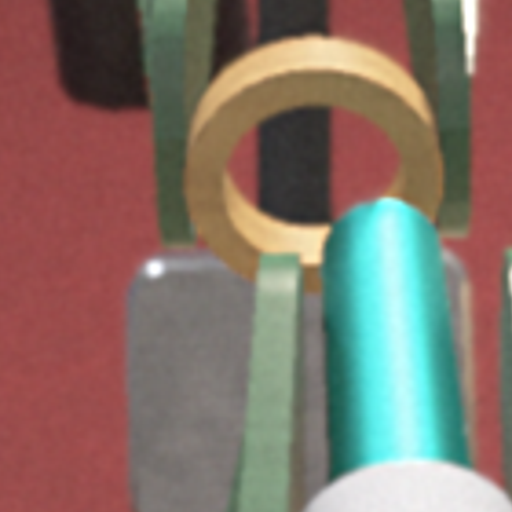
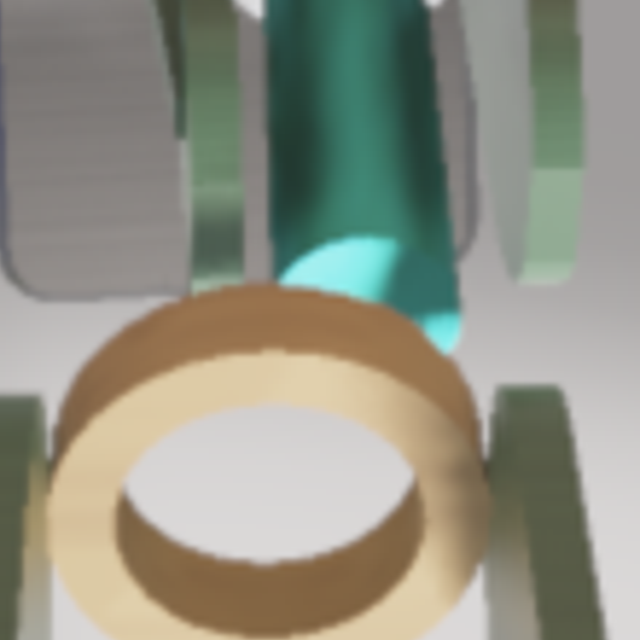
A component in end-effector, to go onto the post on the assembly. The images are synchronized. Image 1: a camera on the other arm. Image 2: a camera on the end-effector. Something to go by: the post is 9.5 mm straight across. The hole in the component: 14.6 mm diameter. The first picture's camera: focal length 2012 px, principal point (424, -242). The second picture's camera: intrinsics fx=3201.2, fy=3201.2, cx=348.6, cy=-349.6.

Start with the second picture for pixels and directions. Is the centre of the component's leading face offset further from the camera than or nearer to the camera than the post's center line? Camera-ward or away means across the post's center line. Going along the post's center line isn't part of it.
further
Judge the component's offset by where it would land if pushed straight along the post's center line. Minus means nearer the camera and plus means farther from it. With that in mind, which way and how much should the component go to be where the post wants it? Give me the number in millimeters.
-2.3 mm
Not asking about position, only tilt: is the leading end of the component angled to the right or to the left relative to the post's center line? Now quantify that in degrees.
0°
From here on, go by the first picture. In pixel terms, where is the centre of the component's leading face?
(314, 185)
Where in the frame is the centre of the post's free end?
(381, 254)
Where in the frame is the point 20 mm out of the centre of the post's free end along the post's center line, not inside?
(370, 126)
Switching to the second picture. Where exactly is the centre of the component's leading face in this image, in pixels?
(267, 447)
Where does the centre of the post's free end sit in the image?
(366, 315)
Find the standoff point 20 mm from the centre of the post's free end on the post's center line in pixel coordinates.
(387, 615)
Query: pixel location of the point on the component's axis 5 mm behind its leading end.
(269, 521)
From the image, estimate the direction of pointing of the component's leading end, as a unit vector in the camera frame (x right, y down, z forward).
[-0.04, -0.48, 0.88]
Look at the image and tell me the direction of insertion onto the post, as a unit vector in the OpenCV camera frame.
[-0.04, -0.48, 0.88]
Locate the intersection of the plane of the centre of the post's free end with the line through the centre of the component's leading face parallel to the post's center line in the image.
(265, 356)
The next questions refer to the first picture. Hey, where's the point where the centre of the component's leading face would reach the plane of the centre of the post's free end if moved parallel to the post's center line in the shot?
(315, 229)
